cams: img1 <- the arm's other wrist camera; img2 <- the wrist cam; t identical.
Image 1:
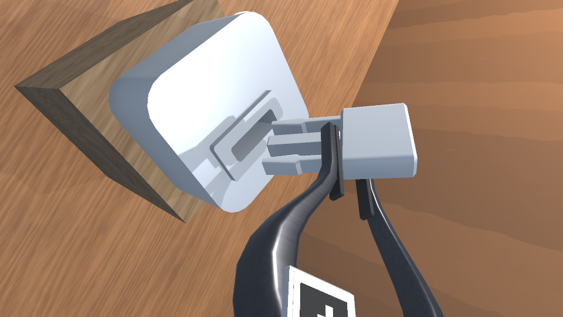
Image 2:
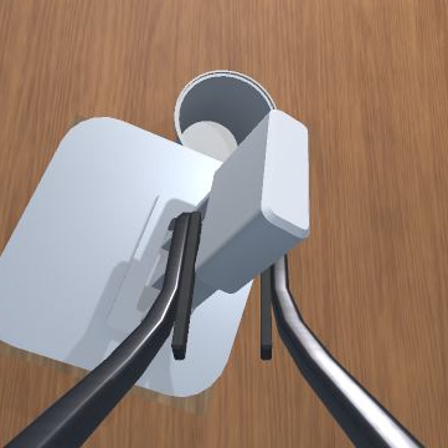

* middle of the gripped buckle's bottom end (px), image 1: [269, 146]
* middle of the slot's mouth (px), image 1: [255, 134]
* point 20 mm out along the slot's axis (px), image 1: [292, 141]
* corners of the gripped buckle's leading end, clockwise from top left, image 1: [272, 120], [276, 133], [266, 175], [261, 162]
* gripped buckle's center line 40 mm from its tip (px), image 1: [385, 139]
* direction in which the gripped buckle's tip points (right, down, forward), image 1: [-0.97, 0.05, 0.26]
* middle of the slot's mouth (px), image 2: [168, 266]
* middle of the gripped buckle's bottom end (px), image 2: [164, 283]
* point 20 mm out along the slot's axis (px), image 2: [177, 261]
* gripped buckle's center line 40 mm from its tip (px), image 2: [265, 188]
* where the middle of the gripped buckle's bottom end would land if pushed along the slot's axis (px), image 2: [159, 284]
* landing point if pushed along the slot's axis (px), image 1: [247, 142]
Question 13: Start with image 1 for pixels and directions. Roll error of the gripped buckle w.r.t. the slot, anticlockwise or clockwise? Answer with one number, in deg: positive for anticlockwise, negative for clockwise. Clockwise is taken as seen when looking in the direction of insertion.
1
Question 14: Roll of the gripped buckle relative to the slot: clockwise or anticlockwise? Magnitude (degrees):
anticlockwise, 1°
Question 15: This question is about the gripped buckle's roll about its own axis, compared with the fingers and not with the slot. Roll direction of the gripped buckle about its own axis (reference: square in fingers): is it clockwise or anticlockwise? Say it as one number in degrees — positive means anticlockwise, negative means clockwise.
-5
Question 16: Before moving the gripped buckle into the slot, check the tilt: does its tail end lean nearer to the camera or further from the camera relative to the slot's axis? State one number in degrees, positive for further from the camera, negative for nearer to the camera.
29
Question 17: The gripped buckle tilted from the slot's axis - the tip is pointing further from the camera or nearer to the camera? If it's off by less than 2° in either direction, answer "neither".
nearer
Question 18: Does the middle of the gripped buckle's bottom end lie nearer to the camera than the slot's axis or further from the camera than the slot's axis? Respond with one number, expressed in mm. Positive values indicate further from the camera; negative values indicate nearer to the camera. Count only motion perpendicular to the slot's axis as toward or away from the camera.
-3.4
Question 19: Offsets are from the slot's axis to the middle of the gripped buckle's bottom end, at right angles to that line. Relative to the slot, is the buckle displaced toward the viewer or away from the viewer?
Toward the viewer
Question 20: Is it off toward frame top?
No
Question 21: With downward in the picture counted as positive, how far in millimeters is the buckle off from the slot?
+3.5 mm
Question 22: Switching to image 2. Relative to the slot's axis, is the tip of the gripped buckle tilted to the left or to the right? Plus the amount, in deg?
left, 20°
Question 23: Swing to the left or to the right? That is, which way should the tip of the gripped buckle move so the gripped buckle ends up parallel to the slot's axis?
right
